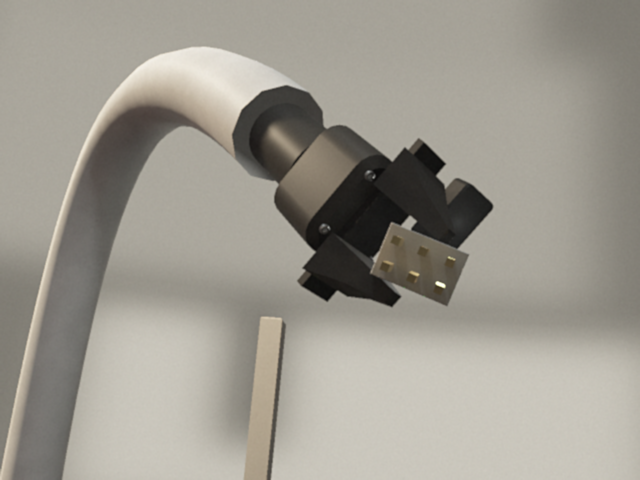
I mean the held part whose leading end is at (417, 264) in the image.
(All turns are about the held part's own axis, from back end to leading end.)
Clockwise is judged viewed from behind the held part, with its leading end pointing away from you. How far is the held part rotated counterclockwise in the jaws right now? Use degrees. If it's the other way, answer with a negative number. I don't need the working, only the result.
-18
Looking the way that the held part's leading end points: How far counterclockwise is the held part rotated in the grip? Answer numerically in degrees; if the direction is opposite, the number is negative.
-18
